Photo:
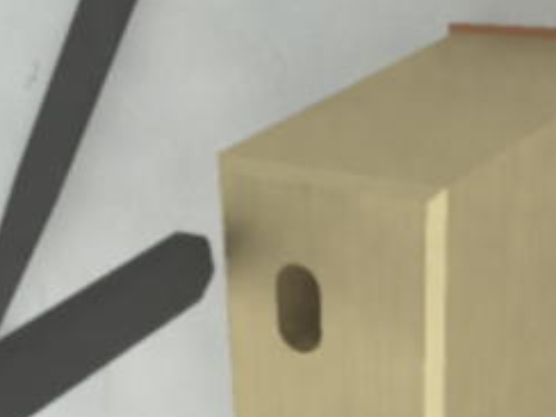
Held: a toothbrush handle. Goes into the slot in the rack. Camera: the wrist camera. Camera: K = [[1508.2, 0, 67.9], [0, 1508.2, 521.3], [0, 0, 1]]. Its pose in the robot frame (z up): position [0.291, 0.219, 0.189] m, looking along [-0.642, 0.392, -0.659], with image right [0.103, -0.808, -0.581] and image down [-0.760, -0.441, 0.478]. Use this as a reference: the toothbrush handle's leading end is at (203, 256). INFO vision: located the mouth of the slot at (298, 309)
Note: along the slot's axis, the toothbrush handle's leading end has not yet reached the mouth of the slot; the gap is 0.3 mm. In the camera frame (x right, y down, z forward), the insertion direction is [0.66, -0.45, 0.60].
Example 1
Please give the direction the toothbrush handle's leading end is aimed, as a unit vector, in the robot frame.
[-0.04, 0.01, -1.00]

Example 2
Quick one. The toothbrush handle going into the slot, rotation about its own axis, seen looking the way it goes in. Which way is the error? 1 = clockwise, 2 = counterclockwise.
2

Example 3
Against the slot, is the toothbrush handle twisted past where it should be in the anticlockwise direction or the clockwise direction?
anticlockwise

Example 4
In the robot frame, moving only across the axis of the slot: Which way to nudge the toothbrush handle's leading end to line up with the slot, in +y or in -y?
-y

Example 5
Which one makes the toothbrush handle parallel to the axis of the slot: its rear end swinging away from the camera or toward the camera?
Away

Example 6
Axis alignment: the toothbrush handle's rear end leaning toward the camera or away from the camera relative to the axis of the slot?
Toward

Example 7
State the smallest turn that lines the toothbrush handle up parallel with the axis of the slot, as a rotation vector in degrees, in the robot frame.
[-6, -4, 0]

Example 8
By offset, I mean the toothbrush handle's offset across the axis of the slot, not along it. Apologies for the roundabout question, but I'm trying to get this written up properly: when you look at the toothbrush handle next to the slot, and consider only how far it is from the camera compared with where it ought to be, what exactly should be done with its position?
Move it closer to the camera

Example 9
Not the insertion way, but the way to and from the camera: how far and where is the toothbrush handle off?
7.8 mm too far from the camera

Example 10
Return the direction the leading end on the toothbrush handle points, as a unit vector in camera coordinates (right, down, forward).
[0.57, -0.45, 0.69]

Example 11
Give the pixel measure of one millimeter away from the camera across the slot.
7.0

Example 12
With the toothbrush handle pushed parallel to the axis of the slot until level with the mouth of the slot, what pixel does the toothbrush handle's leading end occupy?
(205, 255)
